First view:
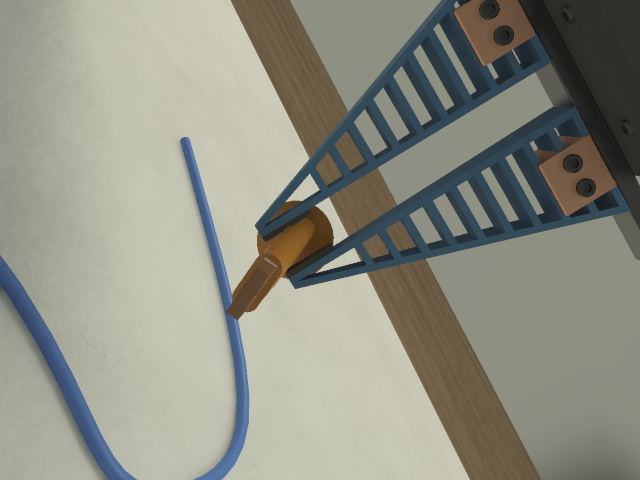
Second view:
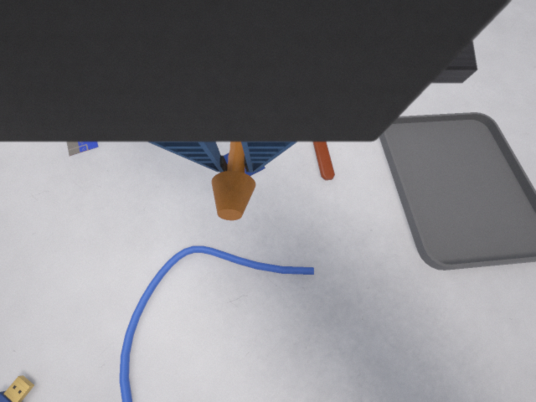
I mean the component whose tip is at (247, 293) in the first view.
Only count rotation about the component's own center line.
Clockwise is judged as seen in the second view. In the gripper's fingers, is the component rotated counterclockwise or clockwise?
Clockwise
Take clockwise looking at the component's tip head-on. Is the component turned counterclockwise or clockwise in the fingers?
Counterclockwise
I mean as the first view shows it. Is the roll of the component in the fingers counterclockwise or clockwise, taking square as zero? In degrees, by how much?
Counterclockwise, 24°
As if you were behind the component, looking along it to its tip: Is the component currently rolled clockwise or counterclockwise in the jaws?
Clockwise
